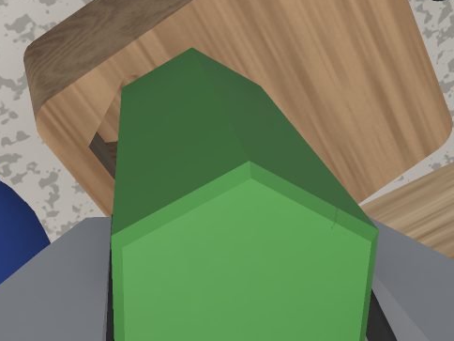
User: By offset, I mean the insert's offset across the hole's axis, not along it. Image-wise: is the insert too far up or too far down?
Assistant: Too far up

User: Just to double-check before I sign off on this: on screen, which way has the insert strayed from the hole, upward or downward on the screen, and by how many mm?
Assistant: Upward, 4.1 mm

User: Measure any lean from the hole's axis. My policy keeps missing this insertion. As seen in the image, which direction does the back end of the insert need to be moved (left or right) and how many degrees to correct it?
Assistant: Right, 13 degrees

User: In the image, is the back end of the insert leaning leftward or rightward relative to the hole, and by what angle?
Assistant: Leftward, 13°

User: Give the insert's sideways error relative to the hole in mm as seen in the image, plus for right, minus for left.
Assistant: +4.1 mm

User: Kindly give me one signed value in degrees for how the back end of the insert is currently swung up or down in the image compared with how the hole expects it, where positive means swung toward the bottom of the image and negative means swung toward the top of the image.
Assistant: -5°

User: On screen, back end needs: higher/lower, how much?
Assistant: Lower, 5°
